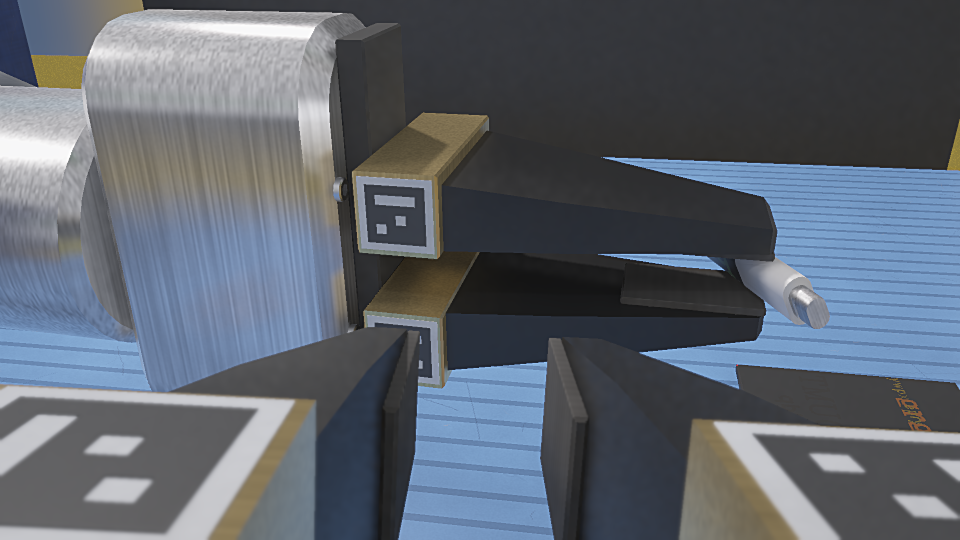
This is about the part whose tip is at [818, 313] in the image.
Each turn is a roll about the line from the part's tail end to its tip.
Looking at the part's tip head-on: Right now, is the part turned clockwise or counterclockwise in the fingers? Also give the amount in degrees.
Counterclockwise, 28°
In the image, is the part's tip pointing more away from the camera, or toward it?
Toward
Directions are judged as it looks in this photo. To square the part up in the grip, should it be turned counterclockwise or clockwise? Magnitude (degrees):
Clockwise, 28°
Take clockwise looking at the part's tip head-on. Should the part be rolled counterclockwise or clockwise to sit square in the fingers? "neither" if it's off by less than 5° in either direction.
Clockwise
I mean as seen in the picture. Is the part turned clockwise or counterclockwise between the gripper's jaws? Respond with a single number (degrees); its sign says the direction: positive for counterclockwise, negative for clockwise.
+28
